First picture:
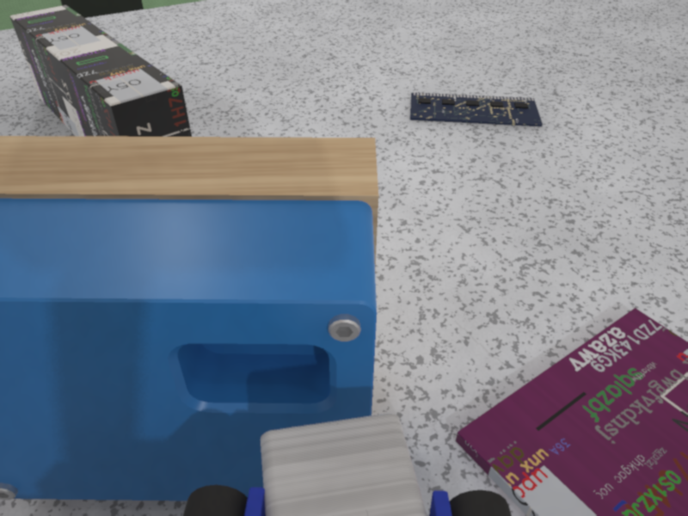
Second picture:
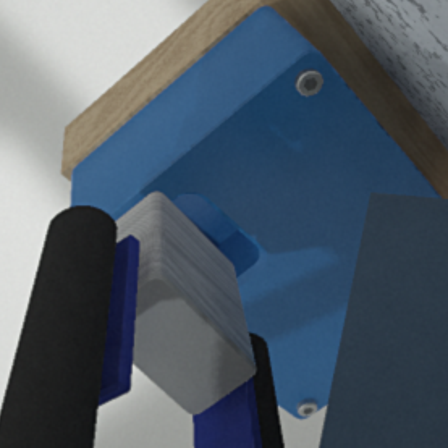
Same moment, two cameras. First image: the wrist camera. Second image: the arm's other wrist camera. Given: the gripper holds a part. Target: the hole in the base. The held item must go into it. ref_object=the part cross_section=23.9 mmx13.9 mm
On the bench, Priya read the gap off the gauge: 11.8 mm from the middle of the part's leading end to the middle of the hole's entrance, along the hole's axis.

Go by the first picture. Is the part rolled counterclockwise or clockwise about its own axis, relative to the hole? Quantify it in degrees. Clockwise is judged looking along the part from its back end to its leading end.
clockwise, 1°

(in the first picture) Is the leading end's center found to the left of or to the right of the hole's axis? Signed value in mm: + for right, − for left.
14.8

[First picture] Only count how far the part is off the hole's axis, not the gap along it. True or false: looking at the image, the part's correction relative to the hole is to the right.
False

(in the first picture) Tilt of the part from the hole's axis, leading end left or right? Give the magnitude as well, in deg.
left, 11°

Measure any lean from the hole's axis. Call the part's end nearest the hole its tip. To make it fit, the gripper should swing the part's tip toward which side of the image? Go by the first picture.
Right

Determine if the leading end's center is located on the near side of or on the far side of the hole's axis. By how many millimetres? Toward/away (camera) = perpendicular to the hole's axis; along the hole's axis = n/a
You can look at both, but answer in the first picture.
far side, 0.2 mm
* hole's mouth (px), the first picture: (255, 380)
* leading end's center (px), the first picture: (330, 442)
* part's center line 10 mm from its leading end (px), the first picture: (340, 496)
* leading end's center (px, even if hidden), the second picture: (171, 249)
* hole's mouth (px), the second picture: (200, 250)
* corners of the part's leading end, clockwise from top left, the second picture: (107, 230), (157, 189), (234, 268), (185, 305)
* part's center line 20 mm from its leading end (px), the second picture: (174, 326)
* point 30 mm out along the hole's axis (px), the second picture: (234, 375)
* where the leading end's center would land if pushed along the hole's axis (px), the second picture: (163, 210)
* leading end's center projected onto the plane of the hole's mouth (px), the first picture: (332, 387)
